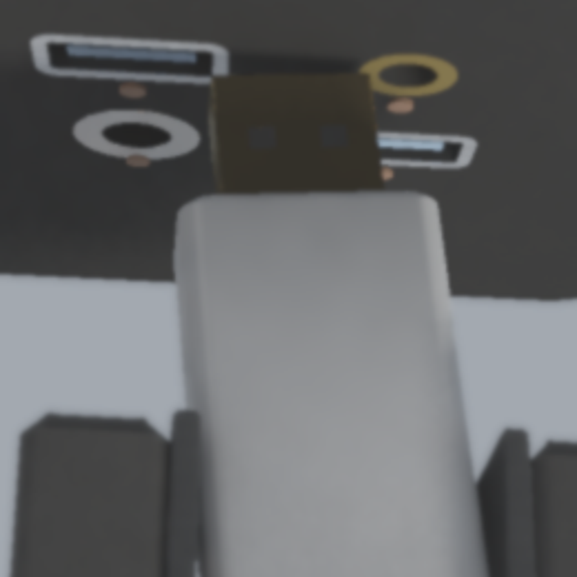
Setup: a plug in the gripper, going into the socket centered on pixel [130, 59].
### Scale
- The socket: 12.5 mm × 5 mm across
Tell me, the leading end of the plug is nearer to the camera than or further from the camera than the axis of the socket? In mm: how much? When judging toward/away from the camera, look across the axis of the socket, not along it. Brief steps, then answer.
Tip at [288, 89], socket at [130, 59]
Gap along the axis ≈ 2.1 mm
Pushed straight in, it lands at [289, 62]
Its miss has a component of 6.3 px nearer to the camera
Scale that way ≈ 5.51 px/mm
Offset = 6.3 / 5.51 = 1.1 mm
Answer: nearer, 1.1 mm
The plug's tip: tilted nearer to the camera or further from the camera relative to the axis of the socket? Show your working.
If it were straight, the plug would be seen about 67° from end-on
It's seen about 56° from end-on
Its tail end leans 67 - 56 = 11° nearer to the camera, so its tip points further from the camera
Answer: further
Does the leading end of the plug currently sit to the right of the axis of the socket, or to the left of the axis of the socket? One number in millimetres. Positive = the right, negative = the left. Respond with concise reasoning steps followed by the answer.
Tip at [288, 89], socket at [130, 59]
Gap along the axis ≈ 2.1 mm
Pushed straight in, it lands at [289, 62]
Its miss has a component of 158.3 px to the right
Scale that way ≈ 13.27 px/mm
Offset = 158.3 / 13.27 = 11.9 mm
Answer: 11.9
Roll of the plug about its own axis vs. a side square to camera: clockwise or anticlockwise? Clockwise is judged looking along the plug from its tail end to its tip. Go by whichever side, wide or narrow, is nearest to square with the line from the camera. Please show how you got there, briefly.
Across its tip, its midline runs from [208, 90] to [366, 88]
Square to the camera, that would run from [209, 97] to [367, 80]
So it's rolled about 9° clockwise
Answer: clockwise
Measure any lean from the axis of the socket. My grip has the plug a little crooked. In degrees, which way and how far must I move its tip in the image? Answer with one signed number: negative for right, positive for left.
-6°
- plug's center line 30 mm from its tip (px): [327, 453]
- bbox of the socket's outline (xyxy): [45, 40, 214, 77]
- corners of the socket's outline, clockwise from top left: [45, 40], [214, 50], [213, 77], [50, 68]
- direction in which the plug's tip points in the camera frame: [-0.10, -0.93, 0.36]
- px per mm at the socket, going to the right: 13.3
